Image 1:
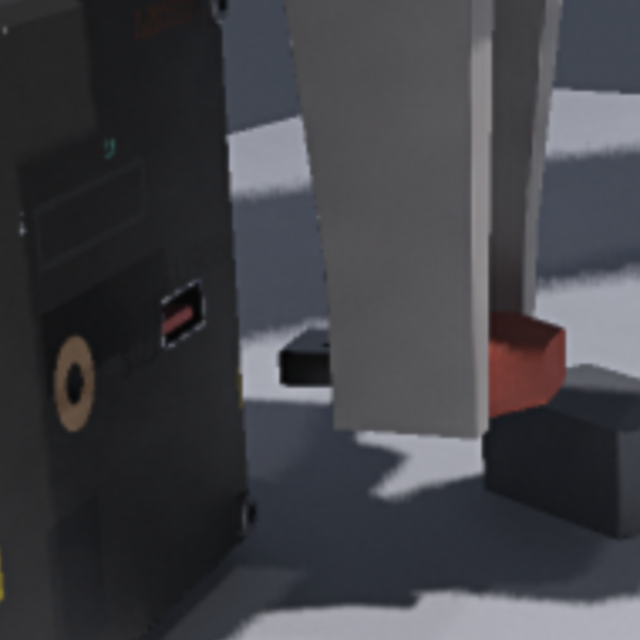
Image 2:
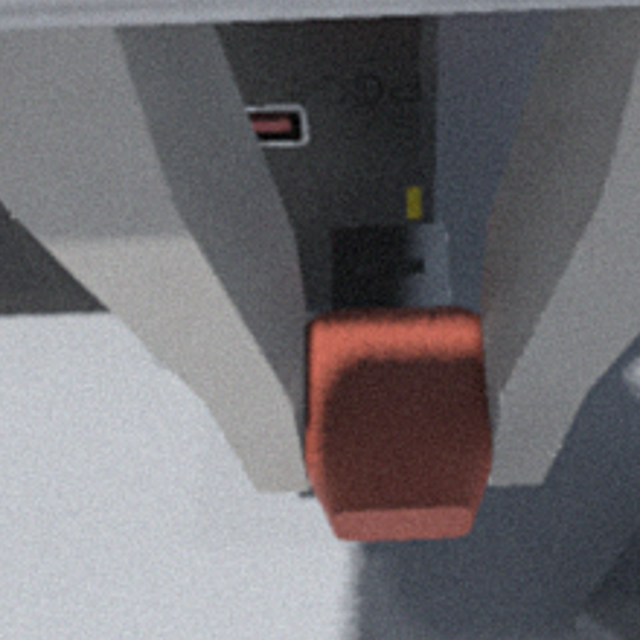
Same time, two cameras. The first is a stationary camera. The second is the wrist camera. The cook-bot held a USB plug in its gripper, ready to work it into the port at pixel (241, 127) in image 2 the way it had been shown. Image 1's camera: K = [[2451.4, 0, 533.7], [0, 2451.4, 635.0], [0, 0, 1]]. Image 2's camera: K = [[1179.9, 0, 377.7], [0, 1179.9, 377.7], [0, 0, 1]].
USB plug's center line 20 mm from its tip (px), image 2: [396, 401]
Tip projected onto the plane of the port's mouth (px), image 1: [229, 353]
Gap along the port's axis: 8 mm
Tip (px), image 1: [293, 356]
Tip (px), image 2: [388, 236]
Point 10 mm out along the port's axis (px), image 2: [238, 204]
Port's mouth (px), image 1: [182, 313]
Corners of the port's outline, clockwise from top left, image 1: [161, 304], [200, 279], [202, 322], [164, 347]
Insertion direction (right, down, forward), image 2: [-0.02, -0.87, 0.49]
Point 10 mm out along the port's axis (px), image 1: [263, 316]
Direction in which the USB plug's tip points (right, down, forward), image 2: [-0.03, -0.86, 0.50]
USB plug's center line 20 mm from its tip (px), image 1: [450, 361]
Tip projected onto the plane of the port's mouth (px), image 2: [386, 175]

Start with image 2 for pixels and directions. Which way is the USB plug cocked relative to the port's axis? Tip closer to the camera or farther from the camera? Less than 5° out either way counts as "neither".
neither
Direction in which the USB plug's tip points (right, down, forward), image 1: [-0.98, -0.05, 0.21]

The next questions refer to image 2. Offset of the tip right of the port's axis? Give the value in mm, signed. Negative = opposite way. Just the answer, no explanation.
15

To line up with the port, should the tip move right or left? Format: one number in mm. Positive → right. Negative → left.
-15

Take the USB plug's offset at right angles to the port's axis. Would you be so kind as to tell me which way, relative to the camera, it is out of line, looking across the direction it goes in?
Away from the camera

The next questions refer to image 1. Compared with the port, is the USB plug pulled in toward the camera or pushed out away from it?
Pushed out

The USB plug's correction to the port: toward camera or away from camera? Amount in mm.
Toward camera, 16 mm.
